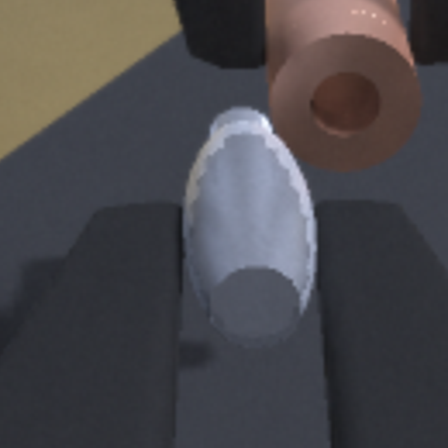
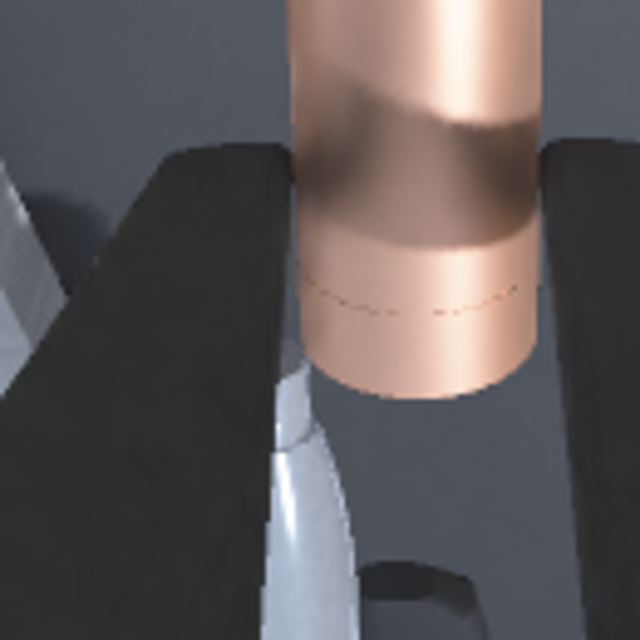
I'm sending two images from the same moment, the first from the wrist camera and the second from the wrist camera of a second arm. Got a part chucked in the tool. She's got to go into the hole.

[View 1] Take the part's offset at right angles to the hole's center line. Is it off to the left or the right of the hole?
left

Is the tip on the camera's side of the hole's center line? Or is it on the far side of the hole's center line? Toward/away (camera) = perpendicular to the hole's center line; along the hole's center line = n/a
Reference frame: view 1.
far side

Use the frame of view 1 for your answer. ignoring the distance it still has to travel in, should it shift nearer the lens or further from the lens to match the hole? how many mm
nearer the lens, 0.7 mm

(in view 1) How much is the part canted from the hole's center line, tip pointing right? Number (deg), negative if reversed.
-1

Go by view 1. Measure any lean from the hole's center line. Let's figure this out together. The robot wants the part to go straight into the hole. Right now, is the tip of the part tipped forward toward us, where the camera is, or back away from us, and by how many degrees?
Back away from us, 3 degrees.
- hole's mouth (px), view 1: (345, 104)
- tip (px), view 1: (241, 136)
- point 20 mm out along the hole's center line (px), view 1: (361, 194)
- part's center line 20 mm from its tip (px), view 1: (248, 219)
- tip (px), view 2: (258, 359)
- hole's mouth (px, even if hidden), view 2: (418, 328)
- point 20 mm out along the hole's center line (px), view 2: (421, 563)
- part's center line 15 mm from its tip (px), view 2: (271, 542)
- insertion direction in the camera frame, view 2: [-0.01, -0.88, -0.48]
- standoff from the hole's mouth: 3.6 mm
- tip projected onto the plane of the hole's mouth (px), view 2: (256, 315)
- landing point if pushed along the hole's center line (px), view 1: (240, 121)
